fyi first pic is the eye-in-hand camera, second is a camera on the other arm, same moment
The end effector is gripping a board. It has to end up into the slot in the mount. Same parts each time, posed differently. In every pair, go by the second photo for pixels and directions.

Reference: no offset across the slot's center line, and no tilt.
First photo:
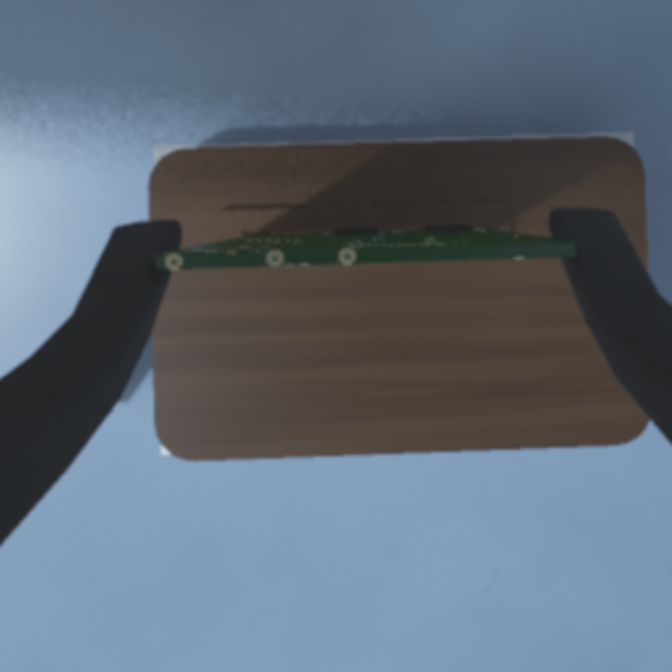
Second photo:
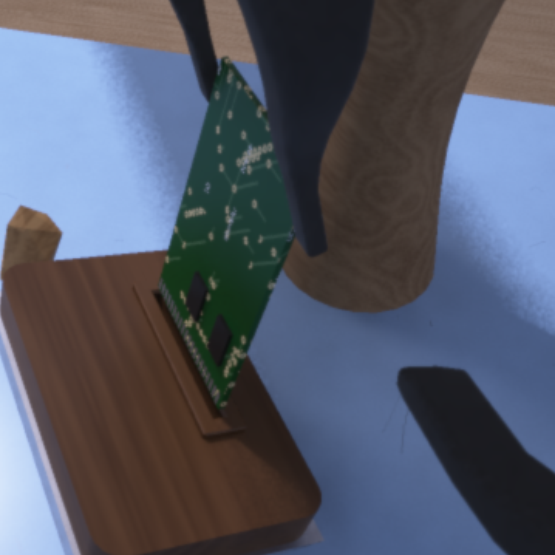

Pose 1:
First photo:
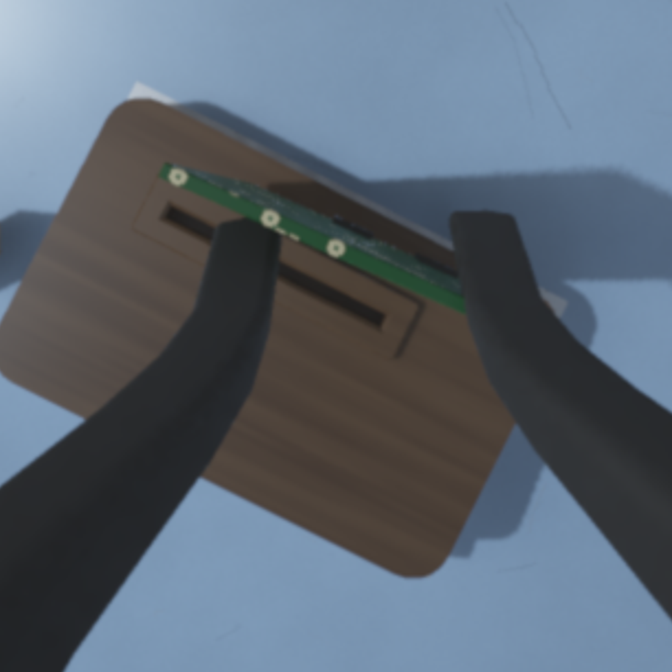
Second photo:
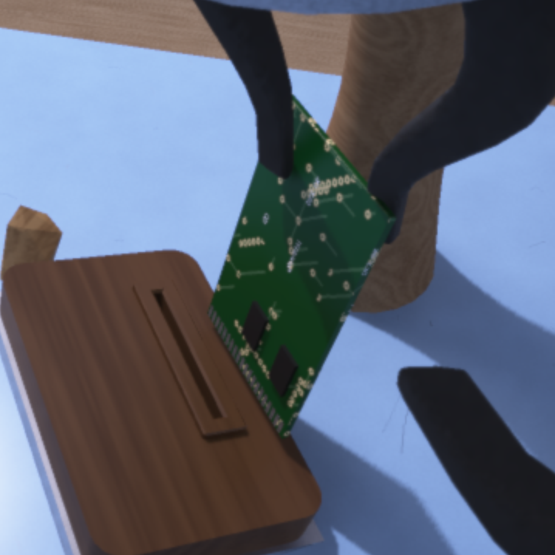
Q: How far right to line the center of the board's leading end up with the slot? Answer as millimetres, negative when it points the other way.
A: -15.2
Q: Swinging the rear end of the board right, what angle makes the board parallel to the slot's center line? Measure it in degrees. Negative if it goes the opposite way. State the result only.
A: 0.6
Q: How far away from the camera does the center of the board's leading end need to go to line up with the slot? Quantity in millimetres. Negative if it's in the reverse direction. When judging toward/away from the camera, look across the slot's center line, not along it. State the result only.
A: 1.4
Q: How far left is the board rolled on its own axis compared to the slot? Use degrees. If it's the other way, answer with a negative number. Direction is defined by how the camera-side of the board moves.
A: -2.8
